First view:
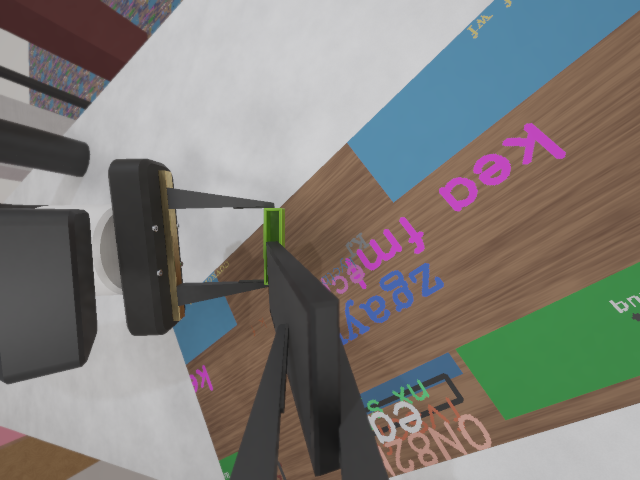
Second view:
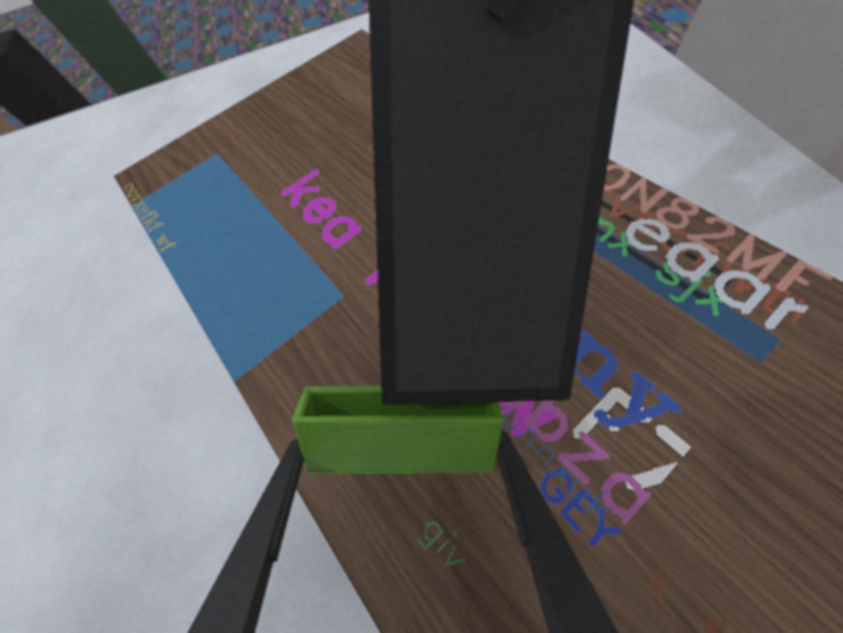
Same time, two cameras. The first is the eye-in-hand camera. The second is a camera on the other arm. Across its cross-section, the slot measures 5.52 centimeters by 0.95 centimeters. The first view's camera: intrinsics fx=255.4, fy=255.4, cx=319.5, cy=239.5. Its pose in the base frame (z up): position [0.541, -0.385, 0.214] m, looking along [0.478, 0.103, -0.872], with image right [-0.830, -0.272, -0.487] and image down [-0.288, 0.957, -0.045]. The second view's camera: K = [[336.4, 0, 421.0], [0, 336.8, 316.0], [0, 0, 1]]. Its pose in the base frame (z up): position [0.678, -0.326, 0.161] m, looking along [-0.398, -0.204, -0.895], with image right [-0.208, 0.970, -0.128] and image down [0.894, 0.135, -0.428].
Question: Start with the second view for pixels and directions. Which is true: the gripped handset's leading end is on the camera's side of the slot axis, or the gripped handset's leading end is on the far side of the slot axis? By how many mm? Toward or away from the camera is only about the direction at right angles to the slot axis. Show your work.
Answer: Leading end at (474, 397), slot at (399, 401)
Gap along the axis ≈ 1.3 mm
Pushed straight in, it lands at (473, 400)
Its miss has a component of 5.6 px away from the camera
Scale that way ≈ 2.5 px/mm
Offset = 5.6 / 2.5 = 2.2 mm
=> 2.2 mm to the far side
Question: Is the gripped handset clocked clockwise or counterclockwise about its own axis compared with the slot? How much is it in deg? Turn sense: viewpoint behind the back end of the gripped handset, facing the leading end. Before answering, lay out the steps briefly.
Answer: Across its leading end, its midline runs from (386, 399) to (559, 395)
Matched to the slot, that would run from (386, 397) to (560, 397)
So it's rolled about 3° counterclockwise
=> 3° counterclockwise
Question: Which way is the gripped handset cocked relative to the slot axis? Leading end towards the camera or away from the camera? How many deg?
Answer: 14° towards
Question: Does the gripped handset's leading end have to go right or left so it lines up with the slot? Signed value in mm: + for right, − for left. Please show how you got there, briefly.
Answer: Leading end at (474, 397), slot at (399, 401)
Gap along the axis ≈ 1.3 mm
Pushed straight in, it lands at (473, 400)
Its miss has a component of 74.1 px right
Scale that way ≈ 3.36 px/mm
Offset = 74.1 / 3.36 = 22.1 mm
=> -22.1
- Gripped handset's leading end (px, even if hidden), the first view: (273, 276)
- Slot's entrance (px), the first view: (272, 247)
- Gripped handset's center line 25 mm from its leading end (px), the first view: (277, 285)
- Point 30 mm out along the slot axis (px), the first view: (266, 254)
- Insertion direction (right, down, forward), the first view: [-0.04, -0.12, 0.99]
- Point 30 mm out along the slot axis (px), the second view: (396, 316)
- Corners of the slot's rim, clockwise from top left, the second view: (310, 390), (489, 389), (495, 413), (301, 414)
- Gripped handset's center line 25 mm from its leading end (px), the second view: (479, 316)
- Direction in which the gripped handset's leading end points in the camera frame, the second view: [-0.01, 0.95, 0.30]
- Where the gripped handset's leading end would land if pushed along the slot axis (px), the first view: (273, 275)
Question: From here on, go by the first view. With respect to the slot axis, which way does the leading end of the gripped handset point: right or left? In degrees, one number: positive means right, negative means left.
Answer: -14
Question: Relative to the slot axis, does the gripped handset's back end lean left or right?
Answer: Right
